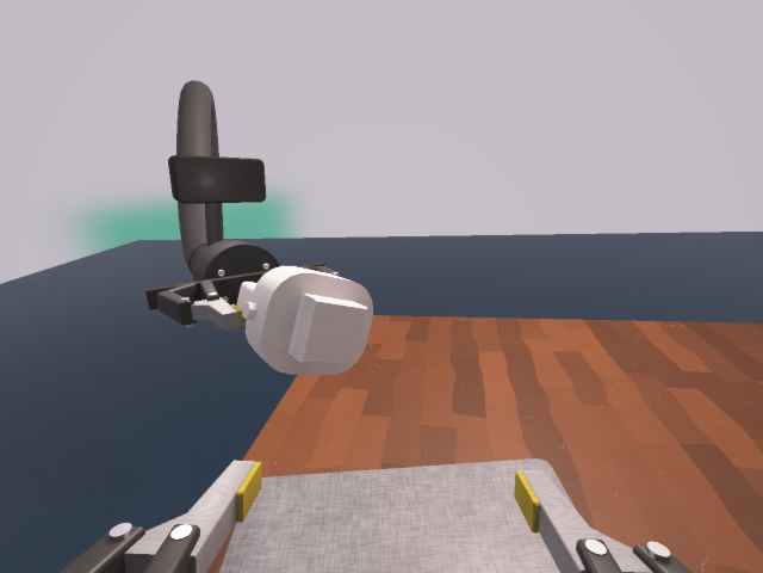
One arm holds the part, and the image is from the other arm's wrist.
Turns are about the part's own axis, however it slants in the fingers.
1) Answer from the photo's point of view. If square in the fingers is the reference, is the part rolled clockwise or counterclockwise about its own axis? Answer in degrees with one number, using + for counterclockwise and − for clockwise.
-20
